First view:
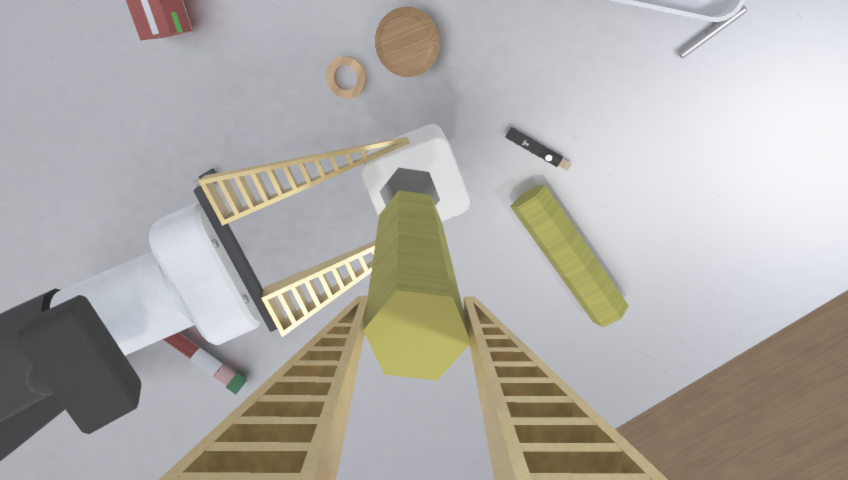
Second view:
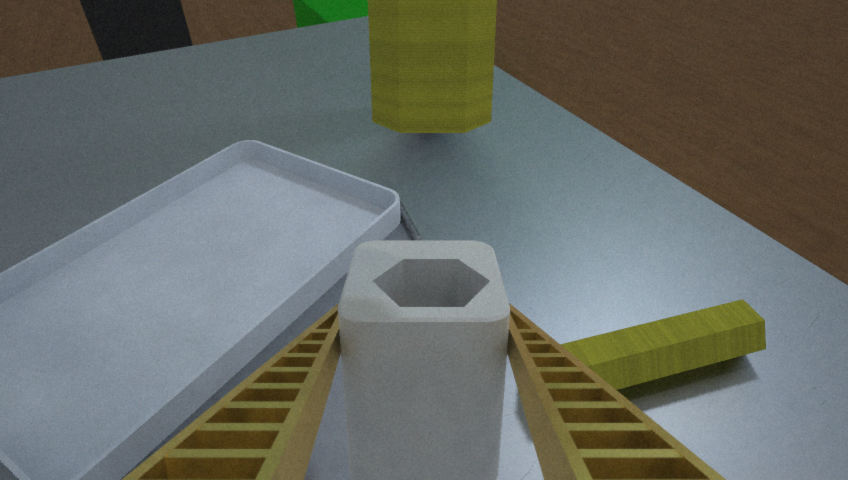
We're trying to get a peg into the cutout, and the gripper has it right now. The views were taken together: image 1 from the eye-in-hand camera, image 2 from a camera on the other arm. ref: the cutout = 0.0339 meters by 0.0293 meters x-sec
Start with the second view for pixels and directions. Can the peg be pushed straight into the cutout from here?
Yes. It's lined up and straight, so guide it straight in.
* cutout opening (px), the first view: (410, 195)
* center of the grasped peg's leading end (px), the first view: (410, 219)
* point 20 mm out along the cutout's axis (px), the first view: (410, 205)
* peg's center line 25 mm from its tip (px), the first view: (411, 235)
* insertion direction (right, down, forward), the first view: [-0.04, -0.32, 0.95]
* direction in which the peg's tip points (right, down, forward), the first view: [-0.04, -0.32, 0.95]
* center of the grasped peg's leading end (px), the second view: (431, 121)
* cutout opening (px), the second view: (431, 280)
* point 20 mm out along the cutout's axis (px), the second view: (431, 215)
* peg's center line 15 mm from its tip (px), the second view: (432, 59)
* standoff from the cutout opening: 45.5 mm
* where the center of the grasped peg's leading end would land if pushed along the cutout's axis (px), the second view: (430, 281)
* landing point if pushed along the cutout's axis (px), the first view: (409, 195)
